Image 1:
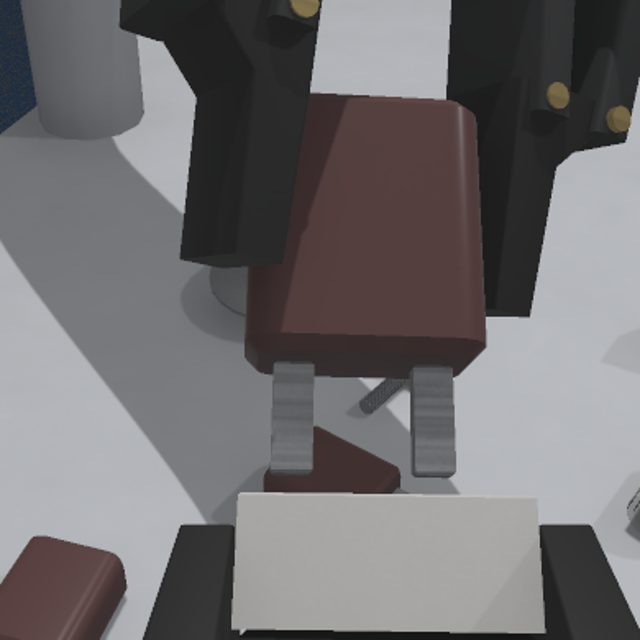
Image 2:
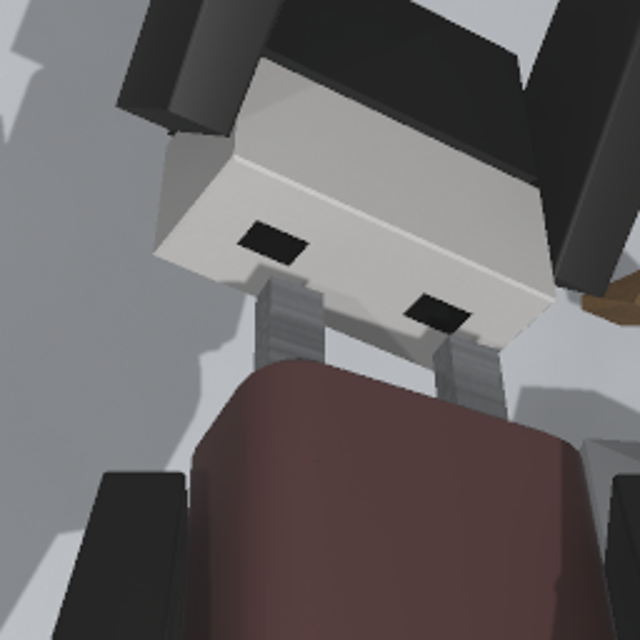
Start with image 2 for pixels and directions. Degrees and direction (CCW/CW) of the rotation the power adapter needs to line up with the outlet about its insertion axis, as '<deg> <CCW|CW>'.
6 CW
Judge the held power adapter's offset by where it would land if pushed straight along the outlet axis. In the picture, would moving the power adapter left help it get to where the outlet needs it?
Yes
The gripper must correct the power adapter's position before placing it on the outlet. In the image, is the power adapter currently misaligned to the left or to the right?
To the right
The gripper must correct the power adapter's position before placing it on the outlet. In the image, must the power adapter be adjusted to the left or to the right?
To the left
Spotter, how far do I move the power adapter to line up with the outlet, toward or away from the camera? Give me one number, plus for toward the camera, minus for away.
+2.6 mm
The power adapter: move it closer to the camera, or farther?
Closer
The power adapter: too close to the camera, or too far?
Too far
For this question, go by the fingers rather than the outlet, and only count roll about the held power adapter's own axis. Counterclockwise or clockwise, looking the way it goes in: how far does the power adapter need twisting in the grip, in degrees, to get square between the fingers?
counterclockwise, 26 degrees
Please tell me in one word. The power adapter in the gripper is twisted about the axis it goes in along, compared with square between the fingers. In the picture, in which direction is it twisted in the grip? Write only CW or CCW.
CW
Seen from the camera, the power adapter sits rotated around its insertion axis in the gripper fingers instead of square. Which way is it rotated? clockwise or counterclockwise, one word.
clockwise
